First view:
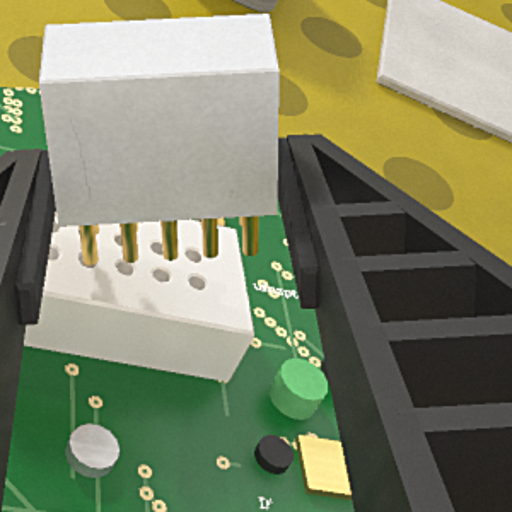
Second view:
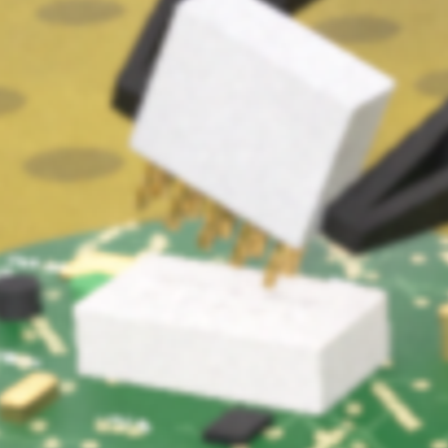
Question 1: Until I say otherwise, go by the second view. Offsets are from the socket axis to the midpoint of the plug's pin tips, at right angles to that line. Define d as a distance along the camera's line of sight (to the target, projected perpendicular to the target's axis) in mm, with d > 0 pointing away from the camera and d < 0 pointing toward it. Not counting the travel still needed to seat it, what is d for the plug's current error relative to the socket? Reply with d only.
4.5
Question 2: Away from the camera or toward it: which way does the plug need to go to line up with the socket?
toward
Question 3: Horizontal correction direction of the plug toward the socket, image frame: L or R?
R
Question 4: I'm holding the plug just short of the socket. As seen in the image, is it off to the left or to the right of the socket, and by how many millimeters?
To the left, 1.9 mm
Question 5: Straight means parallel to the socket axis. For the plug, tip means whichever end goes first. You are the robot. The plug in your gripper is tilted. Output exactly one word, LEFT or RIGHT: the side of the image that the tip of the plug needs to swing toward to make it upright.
RIGHT
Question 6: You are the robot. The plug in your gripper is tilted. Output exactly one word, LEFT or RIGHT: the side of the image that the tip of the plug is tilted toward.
LEFT
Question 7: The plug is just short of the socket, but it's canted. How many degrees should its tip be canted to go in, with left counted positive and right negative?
-20.3°
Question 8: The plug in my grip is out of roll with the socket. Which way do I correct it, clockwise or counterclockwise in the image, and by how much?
Counterclockwise, by 2.6°.
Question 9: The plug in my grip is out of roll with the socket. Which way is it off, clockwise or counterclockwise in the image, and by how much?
Clockwise, by 2.6°.
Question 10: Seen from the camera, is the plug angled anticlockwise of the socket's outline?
No
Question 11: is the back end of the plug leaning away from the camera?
no
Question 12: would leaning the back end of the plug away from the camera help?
yes
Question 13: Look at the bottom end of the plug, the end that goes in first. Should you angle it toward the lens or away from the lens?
toward
